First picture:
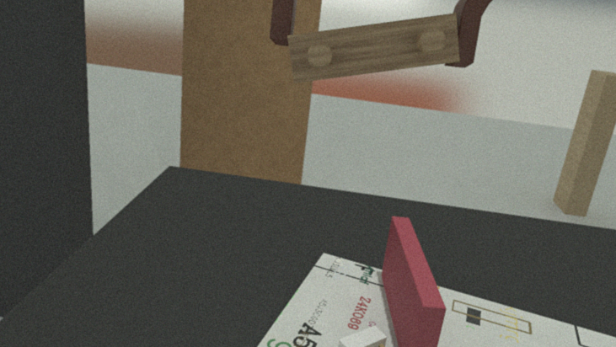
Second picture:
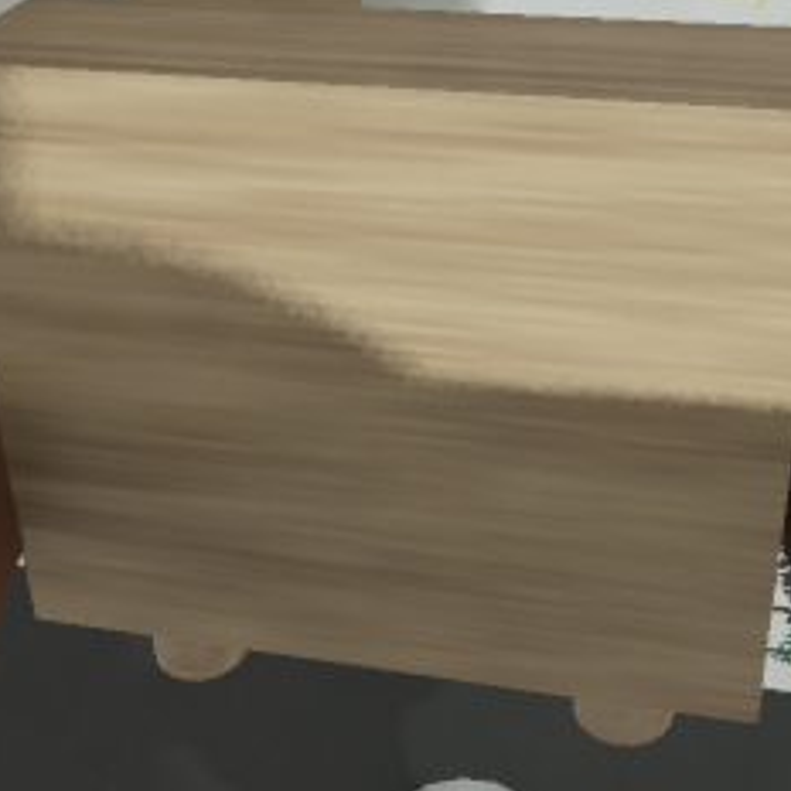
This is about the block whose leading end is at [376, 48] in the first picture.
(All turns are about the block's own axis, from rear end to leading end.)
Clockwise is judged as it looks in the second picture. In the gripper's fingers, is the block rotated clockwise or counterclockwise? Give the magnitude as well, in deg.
Clockwise, 14°
